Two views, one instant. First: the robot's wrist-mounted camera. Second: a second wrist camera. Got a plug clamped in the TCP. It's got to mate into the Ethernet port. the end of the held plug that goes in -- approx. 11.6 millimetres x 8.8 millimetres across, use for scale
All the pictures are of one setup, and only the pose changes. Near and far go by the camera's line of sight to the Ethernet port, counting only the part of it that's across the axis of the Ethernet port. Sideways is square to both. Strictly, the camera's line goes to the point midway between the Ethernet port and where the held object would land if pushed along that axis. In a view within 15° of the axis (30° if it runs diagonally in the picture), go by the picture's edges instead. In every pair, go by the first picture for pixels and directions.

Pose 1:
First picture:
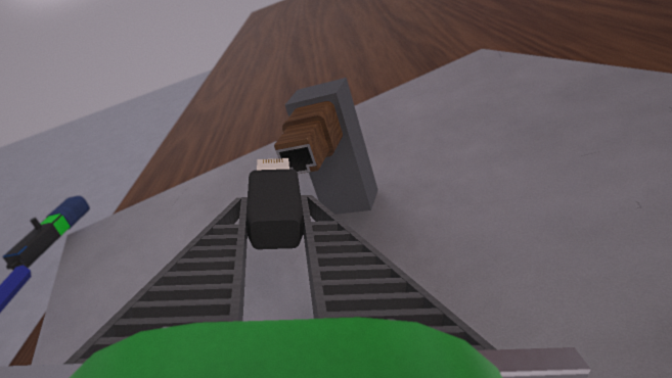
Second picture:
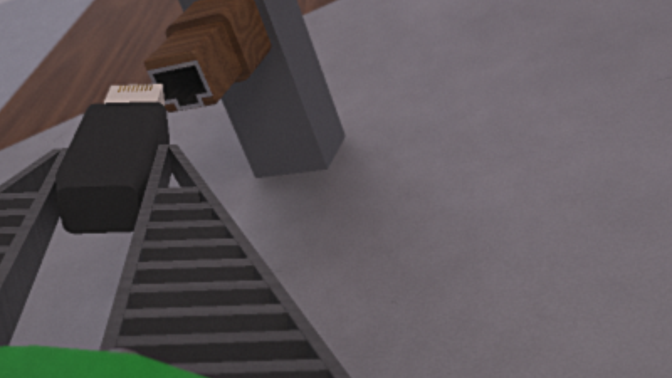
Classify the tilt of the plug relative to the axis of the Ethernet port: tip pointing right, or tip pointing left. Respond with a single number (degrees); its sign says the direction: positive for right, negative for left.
-14
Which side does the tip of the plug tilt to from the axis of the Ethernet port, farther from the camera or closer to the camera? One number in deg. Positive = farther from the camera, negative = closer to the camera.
16
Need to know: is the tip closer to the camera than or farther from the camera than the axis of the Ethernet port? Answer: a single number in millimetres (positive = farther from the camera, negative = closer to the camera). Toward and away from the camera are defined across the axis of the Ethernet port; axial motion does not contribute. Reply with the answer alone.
4
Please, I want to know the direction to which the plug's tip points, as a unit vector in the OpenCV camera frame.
[-0.01, -0.51, 0.86]

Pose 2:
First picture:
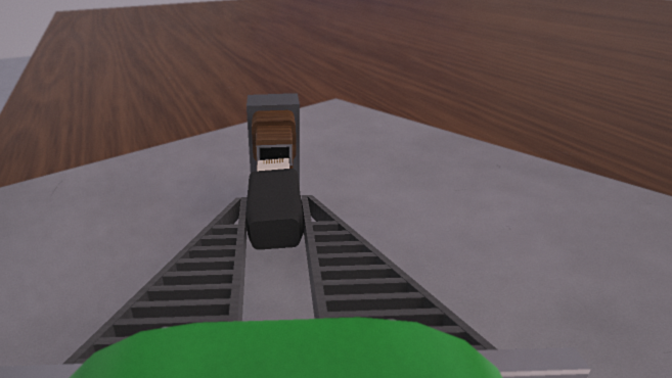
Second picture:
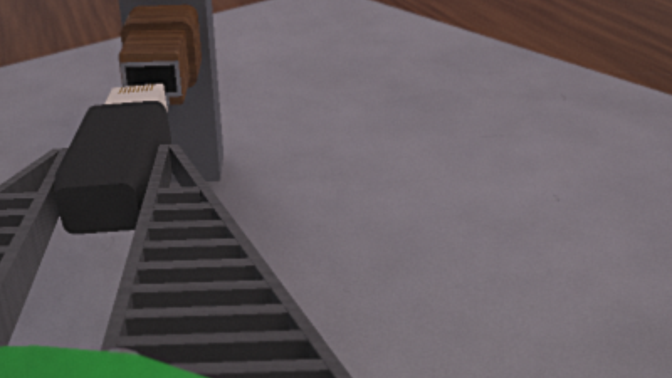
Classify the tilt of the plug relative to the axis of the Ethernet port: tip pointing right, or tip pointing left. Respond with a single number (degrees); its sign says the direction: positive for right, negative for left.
0
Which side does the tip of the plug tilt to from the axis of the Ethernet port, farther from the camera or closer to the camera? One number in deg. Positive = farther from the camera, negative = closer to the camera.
0
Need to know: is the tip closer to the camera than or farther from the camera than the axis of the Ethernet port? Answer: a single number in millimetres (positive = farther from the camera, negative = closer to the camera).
-1
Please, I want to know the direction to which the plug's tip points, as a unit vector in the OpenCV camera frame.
[0.00, -0.50, 0.87]
